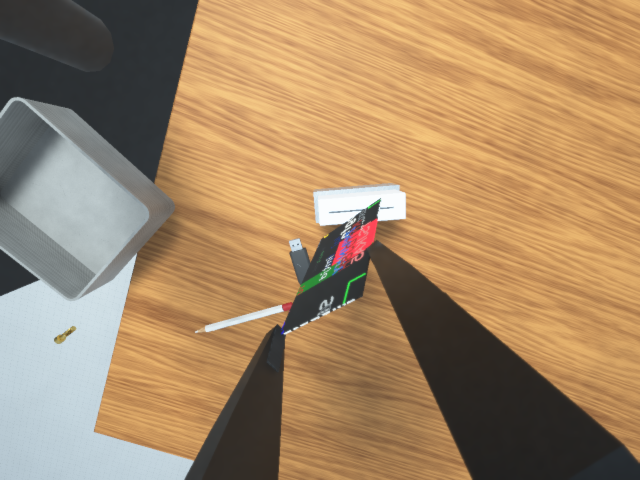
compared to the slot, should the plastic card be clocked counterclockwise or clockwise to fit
clockwise
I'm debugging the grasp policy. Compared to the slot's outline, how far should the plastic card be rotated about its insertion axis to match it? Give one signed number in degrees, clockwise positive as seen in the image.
38°
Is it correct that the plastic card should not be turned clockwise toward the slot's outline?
No
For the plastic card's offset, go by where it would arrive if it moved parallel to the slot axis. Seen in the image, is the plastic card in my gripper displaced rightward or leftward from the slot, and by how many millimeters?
Leftward, 15.4 mm
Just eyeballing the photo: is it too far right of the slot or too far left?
It's too far left.
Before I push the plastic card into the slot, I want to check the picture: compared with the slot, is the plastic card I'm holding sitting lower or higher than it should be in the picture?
higher
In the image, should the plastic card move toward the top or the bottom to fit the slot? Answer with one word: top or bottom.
bottom
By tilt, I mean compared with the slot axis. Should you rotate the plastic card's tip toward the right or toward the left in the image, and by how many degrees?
Toward the left, 15°
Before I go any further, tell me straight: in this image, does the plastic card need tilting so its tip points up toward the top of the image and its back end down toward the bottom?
No
